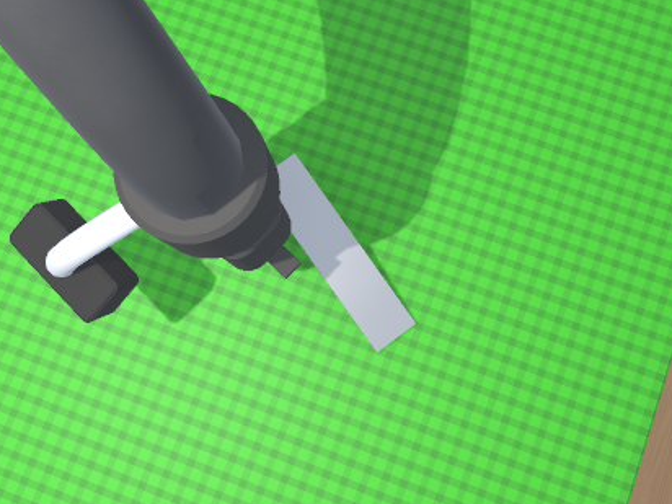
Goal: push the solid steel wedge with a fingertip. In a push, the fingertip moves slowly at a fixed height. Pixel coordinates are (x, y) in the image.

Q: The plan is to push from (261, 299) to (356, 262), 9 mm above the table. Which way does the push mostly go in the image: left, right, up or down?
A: right

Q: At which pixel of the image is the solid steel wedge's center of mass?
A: (320, 231)

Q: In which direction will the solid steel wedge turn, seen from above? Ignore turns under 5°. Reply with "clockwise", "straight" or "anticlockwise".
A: anticlockwise
